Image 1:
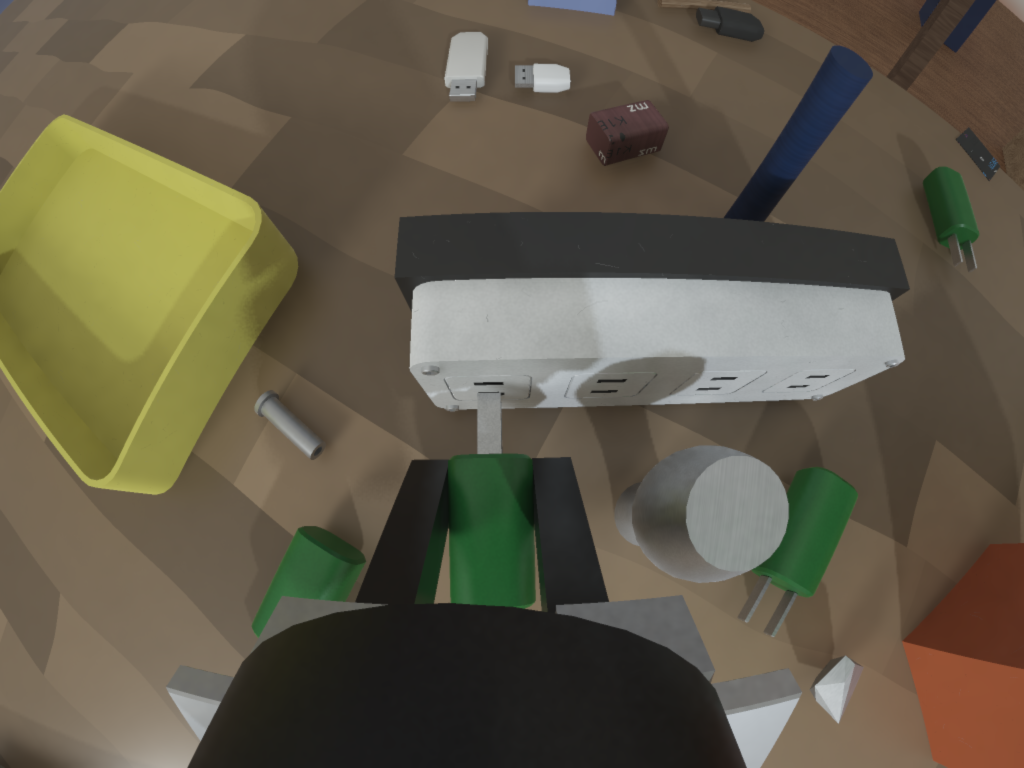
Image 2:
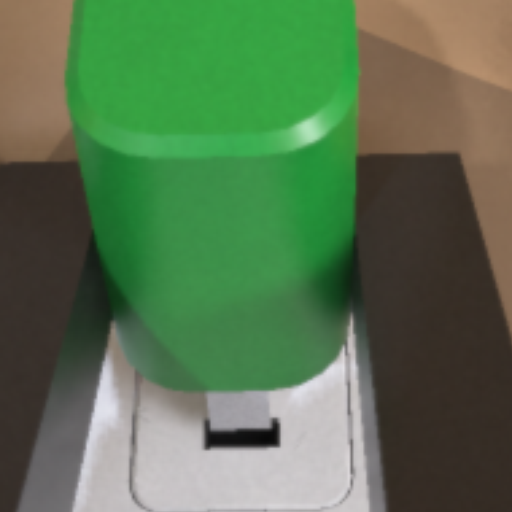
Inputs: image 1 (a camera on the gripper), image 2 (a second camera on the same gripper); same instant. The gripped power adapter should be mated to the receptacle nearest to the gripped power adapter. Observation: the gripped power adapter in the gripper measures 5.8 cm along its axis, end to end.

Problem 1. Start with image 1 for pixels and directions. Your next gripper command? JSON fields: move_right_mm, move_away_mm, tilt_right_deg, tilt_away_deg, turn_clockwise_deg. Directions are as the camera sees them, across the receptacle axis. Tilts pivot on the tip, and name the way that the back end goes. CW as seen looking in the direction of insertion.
{"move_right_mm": 0.0, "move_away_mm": 0.0, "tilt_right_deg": 0, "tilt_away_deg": 0, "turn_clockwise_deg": 0}

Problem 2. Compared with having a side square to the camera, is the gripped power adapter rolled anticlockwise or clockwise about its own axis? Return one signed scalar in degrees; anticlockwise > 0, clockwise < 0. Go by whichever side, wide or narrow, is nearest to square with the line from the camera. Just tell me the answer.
3
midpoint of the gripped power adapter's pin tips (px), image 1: (489,397)
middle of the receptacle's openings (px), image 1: (489,389)
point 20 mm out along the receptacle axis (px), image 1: (490,458)
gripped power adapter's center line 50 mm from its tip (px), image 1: (493,573)
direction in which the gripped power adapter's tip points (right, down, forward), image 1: [-0.02, -0.97, 0.24]
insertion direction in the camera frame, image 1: [-0.02, -0.97, 0.25]
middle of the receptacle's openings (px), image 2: (242,377)
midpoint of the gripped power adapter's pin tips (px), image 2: (241,368)
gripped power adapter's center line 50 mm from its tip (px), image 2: (217,91)
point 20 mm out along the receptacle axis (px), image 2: (234,287)
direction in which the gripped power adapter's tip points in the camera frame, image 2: [0.01, 0.68, 0.73]
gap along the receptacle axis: 2.4 mm
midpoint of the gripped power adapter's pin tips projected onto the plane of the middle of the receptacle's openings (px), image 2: (242,378)
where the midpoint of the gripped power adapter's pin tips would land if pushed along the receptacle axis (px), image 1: (489,389)

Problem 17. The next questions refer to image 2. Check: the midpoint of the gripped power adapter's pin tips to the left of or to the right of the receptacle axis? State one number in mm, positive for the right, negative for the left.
0.0
